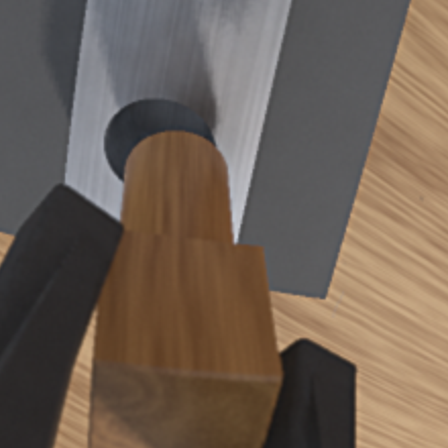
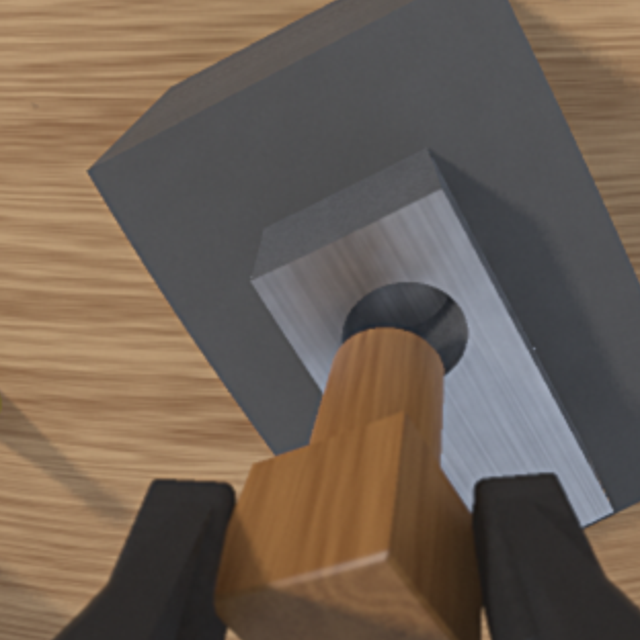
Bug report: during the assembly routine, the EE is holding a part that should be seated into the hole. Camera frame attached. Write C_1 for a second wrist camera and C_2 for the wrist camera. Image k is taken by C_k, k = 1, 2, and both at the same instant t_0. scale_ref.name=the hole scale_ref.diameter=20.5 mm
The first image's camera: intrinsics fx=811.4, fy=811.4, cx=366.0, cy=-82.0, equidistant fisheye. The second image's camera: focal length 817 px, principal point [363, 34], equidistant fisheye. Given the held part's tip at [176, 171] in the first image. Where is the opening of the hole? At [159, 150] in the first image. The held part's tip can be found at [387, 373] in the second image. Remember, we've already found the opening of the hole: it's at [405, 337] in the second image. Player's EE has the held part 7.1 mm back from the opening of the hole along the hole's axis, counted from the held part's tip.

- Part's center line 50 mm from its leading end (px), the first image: [177, 402]
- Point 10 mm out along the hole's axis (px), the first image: [151, 178]
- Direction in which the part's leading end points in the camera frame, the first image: [-0.19, -0.29, 0.94]
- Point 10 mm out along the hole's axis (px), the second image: [409, 369]
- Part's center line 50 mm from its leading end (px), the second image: [347, 614]
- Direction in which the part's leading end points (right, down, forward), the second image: [0.11, -0.15, 0.98]
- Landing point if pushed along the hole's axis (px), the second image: [385, 350]
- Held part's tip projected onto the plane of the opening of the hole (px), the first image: [181, 151]
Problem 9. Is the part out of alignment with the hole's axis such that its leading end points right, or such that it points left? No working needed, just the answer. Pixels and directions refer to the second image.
Right
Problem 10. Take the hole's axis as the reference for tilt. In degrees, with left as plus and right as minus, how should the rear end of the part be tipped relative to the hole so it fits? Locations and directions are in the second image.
-7°
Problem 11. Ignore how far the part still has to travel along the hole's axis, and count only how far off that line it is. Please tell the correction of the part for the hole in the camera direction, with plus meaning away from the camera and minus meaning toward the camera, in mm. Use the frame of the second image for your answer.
-2.0 mm
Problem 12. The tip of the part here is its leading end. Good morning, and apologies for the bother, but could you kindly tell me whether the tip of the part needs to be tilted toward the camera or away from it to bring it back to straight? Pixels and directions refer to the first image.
Away
